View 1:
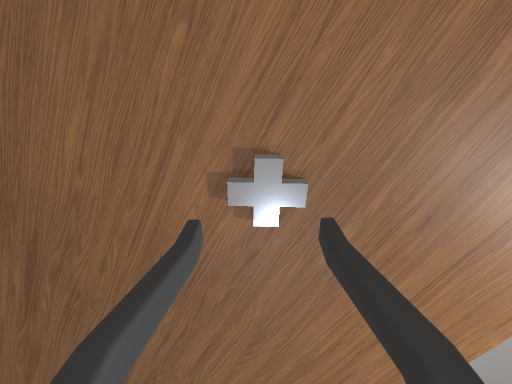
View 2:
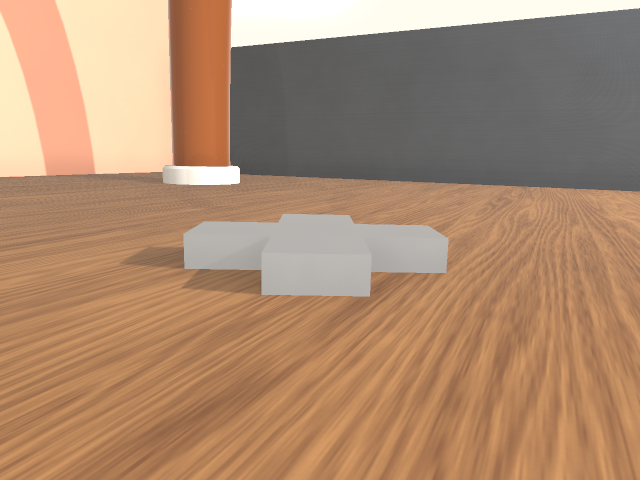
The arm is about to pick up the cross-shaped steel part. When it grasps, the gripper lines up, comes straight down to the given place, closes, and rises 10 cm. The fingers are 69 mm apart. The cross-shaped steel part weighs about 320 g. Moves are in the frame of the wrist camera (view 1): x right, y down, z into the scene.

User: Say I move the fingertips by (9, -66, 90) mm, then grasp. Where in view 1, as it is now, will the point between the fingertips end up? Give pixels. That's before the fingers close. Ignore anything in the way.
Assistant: (268, 146)

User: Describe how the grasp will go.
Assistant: The fingers miss it, and close on air.

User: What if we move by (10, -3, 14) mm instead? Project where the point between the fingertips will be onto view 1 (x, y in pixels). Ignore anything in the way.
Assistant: (276, 222)

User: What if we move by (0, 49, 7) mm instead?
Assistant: (260, 308)
